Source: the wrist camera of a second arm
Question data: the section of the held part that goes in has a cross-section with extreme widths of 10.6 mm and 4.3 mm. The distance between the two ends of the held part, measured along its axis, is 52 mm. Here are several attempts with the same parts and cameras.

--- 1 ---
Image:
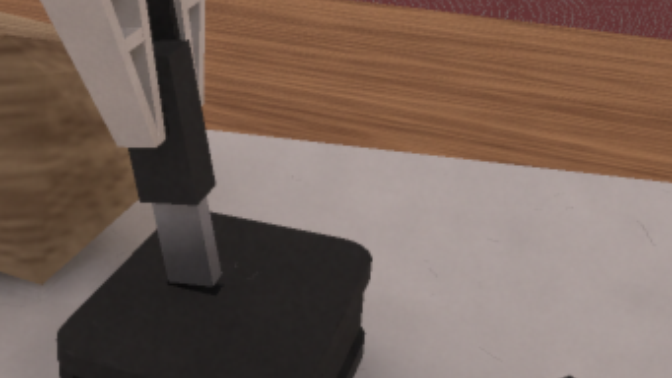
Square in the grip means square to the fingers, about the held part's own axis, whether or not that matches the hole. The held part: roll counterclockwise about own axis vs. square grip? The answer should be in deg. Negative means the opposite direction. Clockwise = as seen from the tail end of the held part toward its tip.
0
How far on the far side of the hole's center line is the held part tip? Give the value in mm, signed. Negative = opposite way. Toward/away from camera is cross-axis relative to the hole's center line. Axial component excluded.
+0.1
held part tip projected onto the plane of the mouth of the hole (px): [195, 284]

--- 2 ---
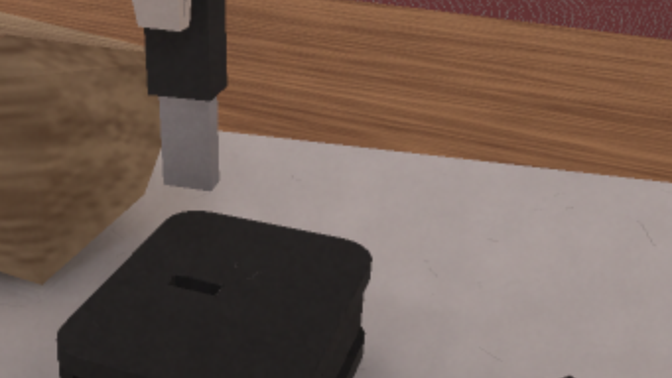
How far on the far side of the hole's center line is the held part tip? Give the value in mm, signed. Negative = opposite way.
+1.0
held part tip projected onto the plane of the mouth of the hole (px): [189, 281]

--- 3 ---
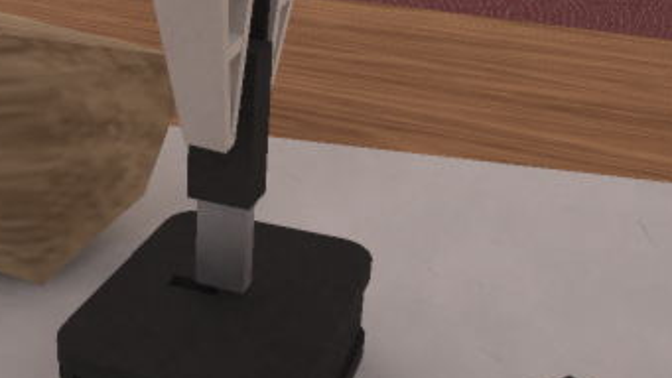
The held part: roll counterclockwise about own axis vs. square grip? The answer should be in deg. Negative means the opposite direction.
0
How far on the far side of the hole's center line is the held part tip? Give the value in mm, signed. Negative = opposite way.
-3.5
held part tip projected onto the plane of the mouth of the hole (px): [222, 293]

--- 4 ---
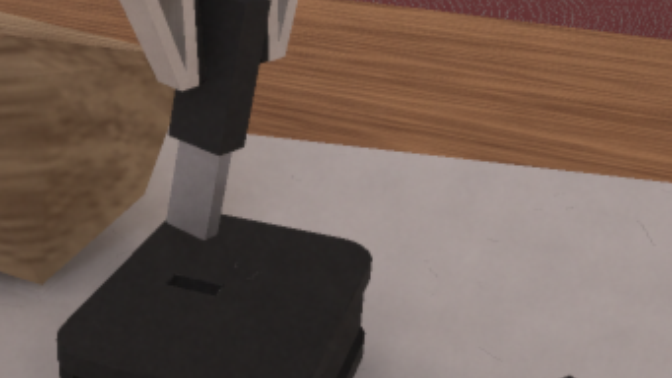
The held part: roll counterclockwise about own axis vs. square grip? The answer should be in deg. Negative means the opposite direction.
+18
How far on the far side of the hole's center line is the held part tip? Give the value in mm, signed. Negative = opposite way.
+6.8
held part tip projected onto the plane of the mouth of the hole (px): [190, 268]

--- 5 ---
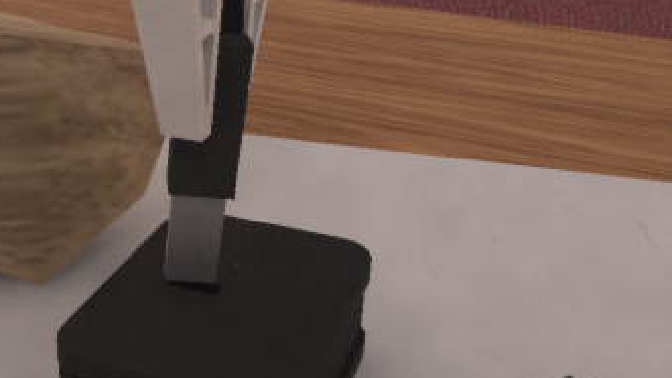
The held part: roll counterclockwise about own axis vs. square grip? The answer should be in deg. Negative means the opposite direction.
+27
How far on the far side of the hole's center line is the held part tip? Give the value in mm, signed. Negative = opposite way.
-1.1
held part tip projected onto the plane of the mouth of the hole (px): [188, 286]

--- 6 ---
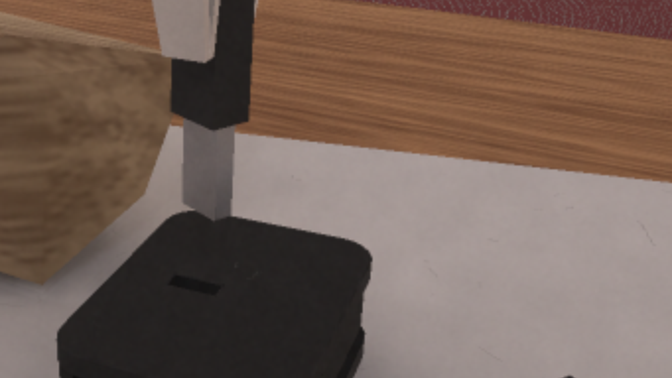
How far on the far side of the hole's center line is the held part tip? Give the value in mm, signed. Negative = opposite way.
-0.5
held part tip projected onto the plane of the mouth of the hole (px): [204, 285]

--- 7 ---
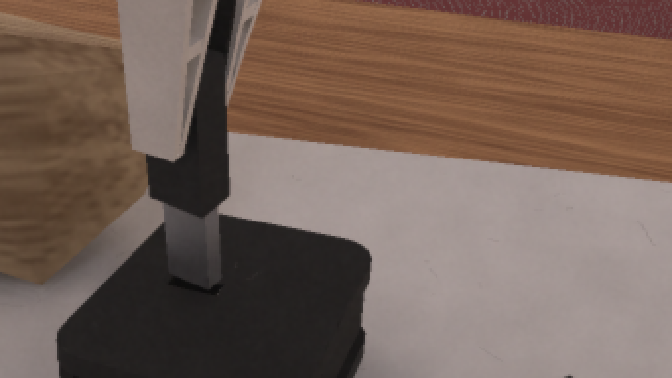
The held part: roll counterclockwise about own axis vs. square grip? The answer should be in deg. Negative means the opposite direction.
-15
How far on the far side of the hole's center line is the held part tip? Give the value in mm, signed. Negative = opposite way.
-1.4
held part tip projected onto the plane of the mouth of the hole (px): [194, 287]
